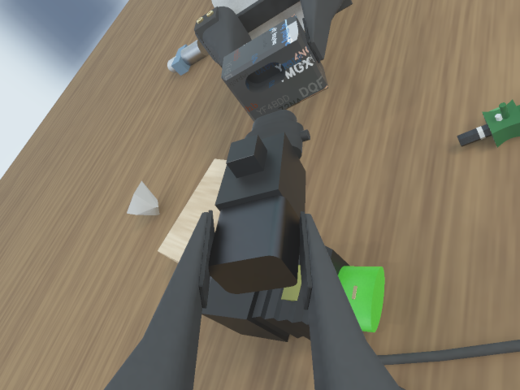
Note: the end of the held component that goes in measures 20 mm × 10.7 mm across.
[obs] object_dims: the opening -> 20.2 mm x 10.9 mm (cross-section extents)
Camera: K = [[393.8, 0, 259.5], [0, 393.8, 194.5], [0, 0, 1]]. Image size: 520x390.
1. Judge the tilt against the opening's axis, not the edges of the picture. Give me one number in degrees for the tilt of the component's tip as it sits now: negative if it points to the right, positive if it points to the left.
-7°
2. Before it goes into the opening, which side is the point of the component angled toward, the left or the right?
It's angled toward the right.
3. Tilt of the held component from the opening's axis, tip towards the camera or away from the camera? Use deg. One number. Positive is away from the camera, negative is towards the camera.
-2
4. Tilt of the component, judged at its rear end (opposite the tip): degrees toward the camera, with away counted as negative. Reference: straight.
-2°
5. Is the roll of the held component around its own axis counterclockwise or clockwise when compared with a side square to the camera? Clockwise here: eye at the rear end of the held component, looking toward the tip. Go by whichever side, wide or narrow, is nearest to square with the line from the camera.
Counterclockwise
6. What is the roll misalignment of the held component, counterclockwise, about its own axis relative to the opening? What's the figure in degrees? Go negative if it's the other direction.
-5
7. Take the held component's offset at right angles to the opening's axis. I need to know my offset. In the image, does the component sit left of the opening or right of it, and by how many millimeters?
Right of it, 3.4 mm
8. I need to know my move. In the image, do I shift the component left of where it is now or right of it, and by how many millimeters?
Left of it, 3.4 mm
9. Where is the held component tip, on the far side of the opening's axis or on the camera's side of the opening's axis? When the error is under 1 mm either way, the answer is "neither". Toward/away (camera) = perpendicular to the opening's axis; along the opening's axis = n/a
Far side
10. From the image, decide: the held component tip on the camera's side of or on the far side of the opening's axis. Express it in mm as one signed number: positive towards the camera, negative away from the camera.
-6.7
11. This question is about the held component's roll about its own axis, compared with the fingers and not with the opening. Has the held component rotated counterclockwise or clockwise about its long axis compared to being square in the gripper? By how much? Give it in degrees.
27° counterclockwise
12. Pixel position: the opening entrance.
(265, 78)
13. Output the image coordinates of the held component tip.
(274, 122)
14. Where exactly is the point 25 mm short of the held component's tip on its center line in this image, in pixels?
(268, 161)
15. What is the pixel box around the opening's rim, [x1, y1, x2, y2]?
[245, 62, 285, 93]
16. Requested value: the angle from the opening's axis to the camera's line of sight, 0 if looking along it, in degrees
29
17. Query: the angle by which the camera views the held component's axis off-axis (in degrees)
37
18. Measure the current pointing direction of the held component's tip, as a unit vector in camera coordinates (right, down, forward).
[0.12, -0.73, 0.67]
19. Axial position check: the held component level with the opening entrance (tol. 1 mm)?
No
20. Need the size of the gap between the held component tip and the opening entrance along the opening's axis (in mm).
26.5
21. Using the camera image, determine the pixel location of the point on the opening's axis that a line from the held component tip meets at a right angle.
(266, 109)
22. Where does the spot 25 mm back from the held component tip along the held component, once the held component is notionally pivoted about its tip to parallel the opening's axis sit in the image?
(276, 160)
